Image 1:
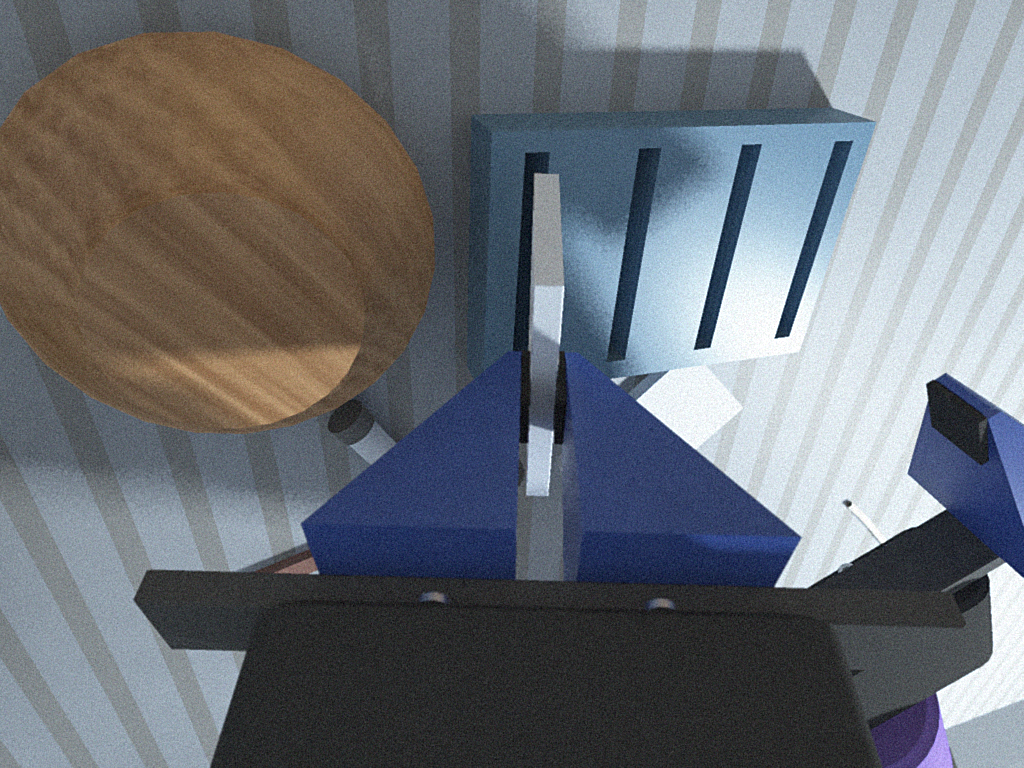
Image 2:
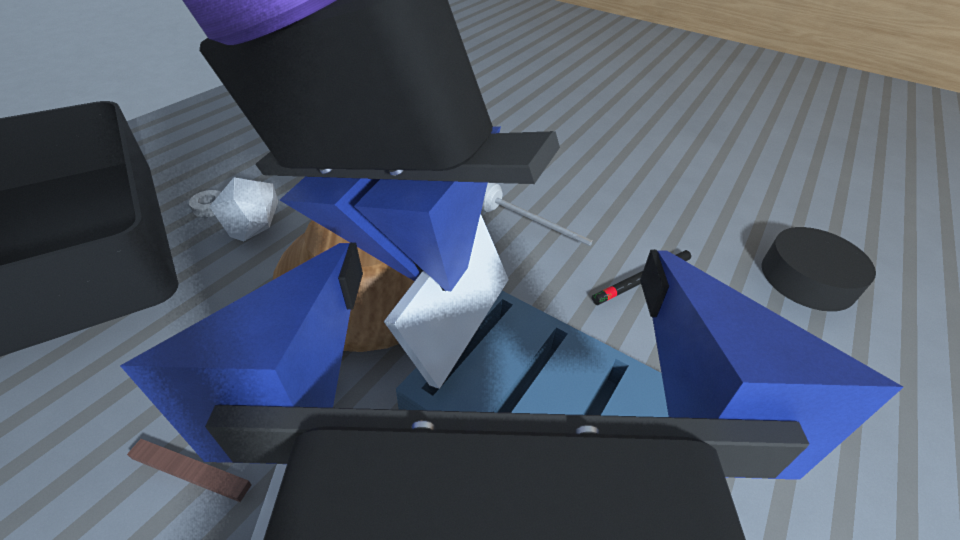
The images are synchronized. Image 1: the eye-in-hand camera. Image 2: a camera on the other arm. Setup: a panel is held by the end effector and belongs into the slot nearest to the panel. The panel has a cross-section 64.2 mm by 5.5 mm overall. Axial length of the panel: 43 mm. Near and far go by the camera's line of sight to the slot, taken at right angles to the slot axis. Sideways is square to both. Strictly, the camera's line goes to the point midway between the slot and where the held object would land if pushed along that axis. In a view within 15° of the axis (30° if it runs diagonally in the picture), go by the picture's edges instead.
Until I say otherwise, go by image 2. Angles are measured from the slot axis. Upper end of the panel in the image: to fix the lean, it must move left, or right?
right
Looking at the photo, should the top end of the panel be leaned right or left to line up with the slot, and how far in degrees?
Right, 22°
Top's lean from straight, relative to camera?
2° away from the camera.
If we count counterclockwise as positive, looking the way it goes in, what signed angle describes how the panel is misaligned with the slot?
4°
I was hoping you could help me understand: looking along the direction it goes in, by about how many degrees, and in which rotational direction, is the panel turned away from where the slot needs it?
4° counterclockwise
